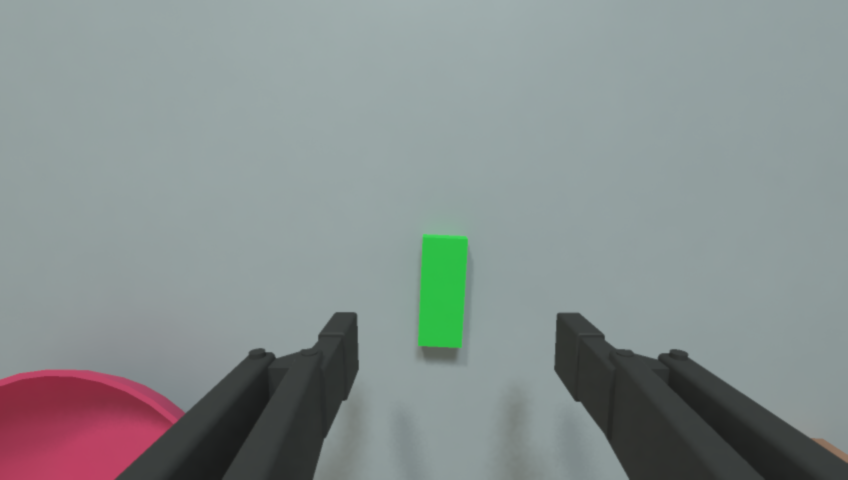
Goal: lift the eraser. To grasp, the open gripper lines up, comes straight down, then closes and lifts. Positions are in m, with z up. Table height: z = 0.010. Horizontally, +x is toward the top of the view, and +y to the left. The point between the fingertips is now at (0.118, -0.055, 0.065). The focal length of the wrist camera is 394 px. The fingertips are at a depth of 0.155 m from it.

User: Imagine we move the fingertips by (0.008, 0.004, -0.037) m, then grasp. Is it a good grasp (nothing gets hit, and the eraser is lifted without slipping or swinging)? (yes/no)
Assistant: no
